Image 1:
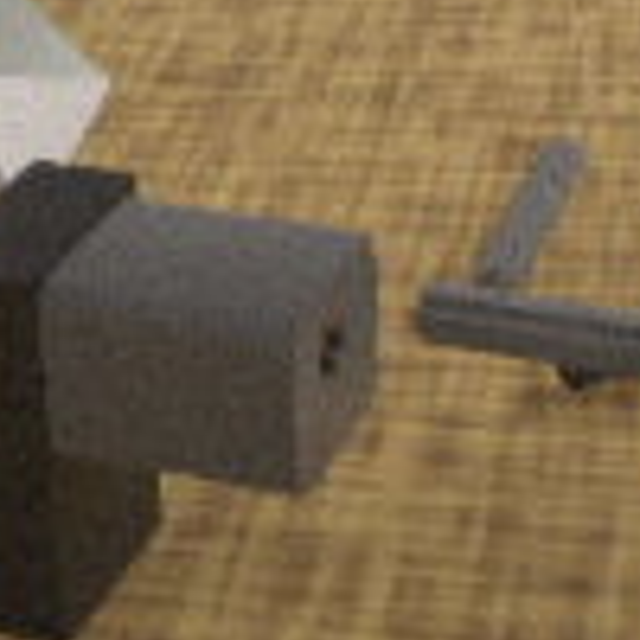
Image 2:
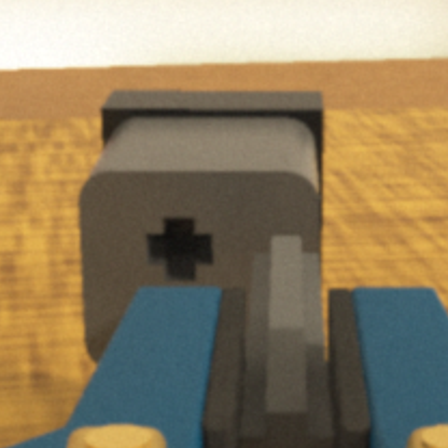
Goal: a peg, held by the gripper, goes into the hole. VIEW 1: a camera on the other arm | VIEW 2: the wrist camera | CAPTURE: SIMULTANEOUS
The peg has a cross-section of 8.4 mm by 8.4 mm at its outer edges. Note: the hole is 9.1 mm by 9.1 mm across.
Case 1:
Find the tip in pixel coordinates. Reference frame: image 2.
(286,266)

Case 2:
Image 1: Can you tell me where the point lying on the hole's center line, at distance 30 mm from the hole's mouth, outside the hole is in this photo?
(539,388)

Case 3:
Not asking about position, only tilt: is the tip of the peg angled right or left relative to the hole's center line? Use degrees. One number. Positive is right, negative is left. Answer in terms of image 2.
0.0

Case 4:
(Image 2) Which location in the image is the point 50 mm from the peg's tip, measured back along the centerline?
(286,413)

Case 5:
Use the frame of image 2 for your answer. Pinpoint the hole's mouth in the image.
(179,249)

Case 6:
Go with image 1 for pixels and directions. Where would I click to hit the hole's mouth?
(330,352)

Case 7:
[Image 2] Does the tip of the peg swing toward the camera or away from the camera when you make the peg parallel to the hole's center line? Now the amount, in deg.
0.0°

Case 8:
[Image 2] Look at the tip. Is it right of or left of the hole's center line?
Right

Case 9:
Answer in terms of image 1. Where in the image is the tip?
(423,310)

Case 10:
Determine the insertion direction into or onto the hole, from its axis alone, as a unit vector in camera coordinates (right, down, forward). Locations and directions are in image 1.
[-0.91, -0.16, 0.39]

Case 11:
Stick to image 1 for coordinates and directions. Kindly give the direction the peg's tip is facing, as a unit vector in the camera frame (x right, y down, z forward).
[-0.91, -0.16, 0.39]

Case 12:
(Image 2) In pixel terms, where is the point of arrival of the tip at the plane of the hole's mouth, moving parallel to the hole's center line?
(286,248)

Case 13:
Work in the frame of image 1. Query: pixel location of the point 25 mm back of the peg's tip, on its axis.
(593,338)

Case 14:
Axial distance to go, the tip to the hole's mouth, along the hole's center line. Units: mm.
8.7 mm

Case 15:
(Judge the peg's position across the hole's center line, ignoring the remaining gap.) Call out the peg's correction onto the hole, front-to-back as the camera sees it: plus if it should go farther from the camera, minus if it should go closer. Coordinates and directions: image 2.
+2.1 mm

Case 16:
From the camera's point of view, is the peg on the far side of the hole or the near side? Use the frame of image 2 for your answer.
The near side

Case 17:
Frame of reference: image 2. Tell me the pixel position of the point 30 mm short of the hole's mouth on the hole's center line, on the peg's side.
(161,320)

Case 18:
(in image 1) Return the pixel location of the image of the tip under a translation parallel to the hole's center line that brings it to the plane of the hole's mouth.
(366,301)

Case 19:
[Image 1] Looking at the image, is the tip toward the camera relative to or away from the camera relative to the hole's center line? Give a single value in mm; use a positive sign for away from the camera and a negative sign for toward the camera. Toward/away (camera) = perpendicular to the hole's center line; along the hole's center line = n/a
12.3

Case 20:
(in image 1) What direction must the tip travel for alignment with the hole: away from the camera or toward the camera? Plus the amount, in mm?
Toward, 12.3 mm
